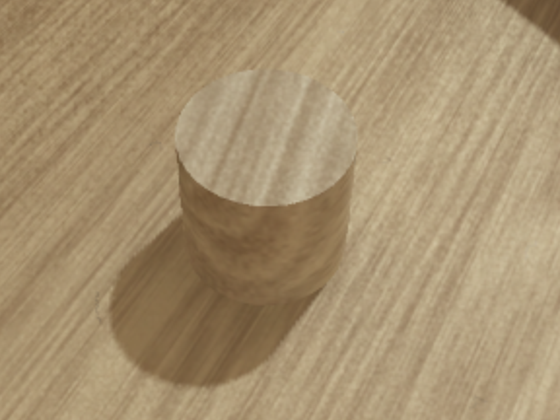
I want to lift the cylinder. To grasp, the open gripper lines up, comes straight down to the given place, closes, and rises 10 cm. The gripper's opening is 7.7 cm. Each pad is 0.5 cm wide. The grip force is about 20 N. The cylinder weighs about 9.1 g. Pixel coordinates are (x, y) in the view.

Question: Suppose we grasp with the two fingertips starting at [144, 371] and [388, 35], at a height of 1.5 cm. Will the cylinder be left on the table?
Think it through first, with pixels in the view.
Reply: Way in: clear.
The fingers overlap it by 1.0 cm from their tips.
Width at the pads: 2.6 cm
Once gripped, the pads press on it head-on.
Weight: about 9.1 g
Center of mass: [265, 186], 0.3 cm horizontally from the middle of where it's gripped
The pads can hold that.
Answer: No
